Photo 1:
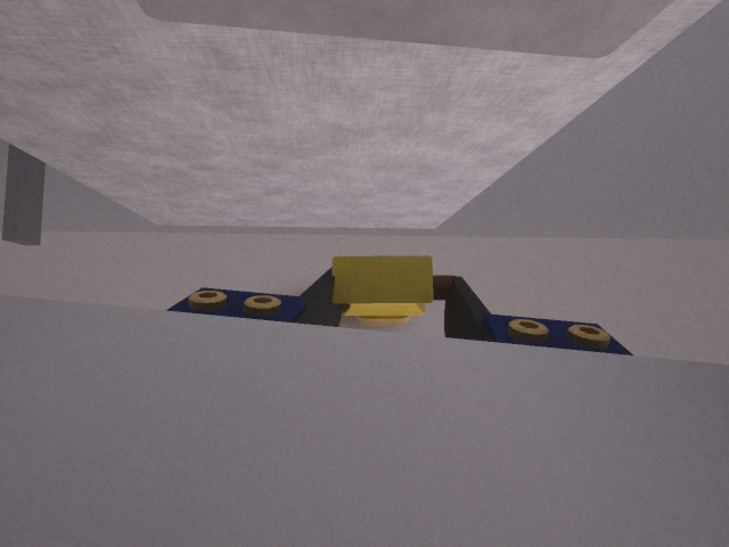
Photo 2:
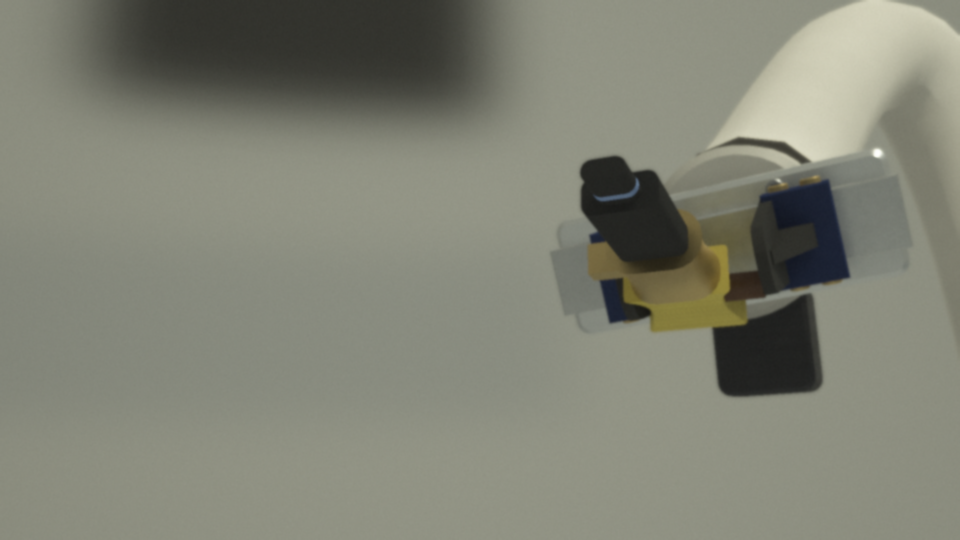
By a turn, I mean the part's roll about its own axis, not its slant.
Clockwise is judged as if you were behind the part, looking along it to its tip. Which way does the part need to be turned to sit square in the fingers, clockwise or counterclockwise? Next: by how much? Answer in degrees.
Clockwise, 5.6°
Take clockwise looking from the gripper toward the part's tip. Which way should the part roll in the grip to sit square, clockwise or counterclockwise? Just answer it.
Clockwise
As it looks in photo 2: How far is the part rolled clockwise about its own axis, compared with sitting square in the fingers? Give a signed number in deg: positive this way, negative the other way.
5.6
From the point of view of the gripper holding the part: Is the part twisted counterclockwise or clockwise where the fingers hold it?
Counterclockwise
